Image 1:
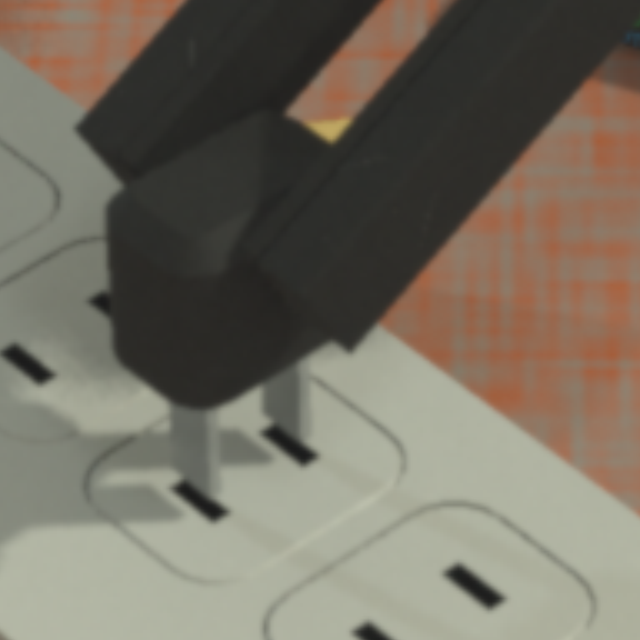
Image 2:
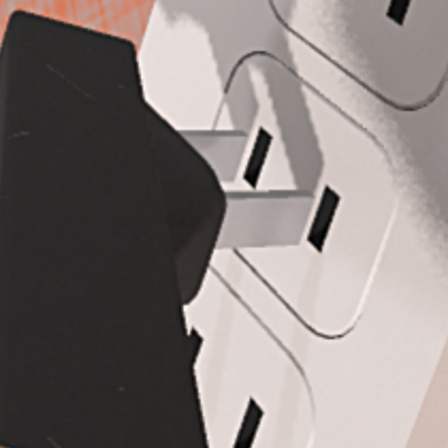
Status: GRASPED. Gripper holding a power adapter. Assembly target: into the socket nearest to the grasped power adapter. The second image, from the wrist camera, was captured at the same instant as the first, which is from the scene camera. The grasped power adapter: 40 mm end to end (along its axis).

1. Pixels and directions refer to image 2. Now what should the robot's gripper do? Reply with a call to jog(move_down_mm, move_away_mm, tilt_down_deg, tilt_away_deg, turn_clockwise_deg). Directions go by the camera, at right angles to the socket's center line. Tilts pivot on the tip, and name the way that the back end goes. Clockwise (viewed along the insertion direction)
jog(0.2, -0.1, 0, 0, 0)
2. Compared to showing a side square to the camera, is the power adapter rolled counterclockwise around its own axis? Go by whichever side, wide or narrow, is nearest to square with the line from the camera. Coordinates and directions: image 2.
No
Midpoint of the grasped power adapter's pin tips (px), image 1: (242, 455)
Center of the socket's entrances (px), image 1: (244, 472)
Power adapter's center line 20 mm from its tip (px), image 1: (237, 316)
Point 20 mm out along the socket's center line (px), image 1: (239, 334)
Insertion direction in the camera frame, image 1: [0.05, 0.75, 0.66]
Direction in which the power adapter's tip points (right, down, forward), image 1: [0.05, 0.75, 0.66]
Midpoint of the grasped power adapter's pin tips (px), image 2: (271, 185)
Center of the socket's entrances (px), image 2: (289, 187)
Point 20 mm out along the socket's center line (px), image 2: (155, 189)
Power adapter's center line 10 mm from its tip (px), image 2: (206, 186)
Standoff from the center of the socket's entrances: 2.6 mm
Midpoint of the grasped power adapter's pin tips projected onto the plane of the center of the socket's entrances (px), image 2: (288, 185)
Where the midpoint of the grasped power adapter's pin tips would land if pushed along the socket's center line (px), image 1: (242, 472)
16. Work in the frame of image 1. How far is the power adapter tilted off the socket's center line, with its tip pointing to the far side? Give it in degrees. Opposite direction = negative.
0
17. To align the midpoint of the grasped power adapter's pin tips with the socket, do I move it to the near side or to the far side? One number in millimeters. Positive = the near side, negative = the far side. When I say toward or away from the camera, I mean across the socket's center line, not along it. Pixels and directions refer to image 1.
-0.1
